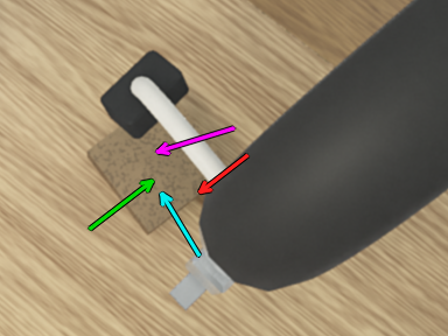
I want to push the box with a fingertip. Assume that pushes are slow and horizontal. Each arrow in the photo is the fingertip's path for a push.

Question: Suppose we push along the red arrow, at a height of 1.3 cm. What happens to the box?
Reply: It slides, and turns clockwise by about 25° (seen from above).

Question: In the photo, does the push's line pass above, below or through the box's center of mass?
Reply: Below it

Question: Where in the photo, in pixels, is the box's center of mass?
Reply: [158, 162]

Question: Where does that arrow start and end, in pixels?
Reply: From [246, 155] to [200, 191]
